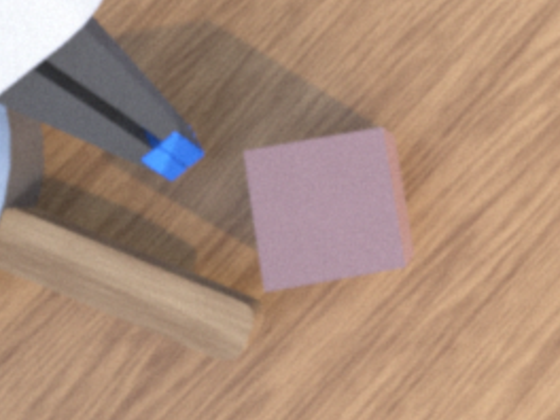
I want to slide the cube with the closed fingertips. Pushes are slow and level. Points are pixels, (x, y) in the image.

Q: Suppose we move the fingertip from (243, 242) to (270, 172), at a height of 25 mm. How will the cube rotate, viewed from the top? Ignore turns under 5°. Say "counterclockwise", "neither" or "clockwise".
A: clockwise

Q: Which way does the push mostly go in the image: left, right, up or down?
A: up
